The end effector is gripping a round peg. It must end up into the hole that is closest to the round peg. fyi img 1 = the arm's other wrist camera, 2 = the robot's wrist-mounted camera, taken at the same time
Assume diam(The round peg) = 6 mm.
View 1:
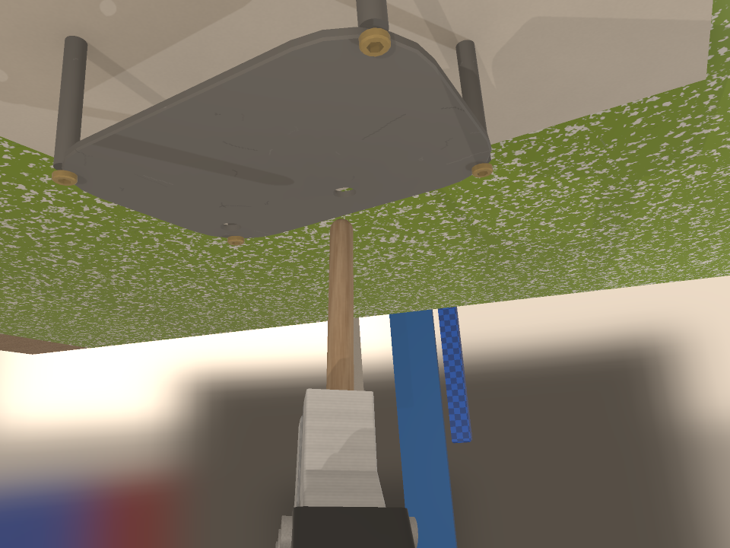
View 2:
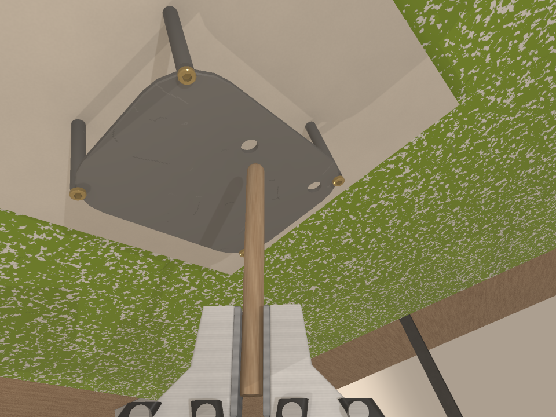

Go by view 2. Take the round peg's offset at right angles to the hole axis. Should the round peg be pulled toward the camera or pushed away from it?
pulled

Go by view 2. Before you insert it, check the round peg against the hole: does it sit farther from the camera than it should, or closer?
Farther

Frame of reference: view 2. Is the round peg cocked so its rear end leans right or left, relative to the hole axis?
left

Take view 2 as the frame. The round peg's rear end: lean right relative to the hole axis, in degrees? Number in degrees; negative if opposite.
-16

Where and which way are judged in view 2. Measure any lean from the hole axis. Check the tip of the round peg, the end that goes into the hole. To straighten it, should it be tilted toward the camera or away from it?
Away from it
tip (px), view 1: (341, 221)
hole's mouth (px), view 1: (344, 192)
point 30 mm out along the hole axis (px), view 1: (351, 302)
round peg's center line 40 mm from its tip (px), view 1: (340, 364)
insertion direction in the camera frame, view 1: [-0.07, -0.96, 0.27]
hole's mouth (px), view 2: (249, 146)
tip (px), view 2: (255, 165)
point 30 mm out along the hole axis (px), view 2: (273, 212)
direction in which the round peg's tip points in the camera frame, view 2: [-0.01, -0.85, 0.53]
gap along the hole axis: 8 mm
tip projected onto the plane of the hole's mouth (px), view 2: (249, 149)
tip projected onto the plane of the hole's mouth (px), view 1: (339, 192)

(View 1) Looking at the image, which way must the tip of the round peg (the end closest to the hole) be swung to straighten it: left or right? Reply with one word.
left

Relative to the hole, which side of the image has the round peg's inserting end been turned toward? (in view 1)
Right
